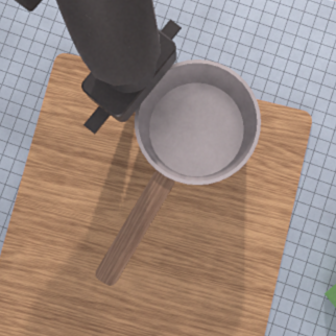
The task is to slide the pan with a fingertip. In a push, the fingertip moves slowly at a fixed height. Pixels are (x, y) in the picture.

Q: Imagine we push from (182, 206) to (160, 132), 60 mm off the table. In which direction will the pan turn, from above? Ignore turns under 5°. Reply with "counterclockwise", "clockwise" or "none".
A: clockwise
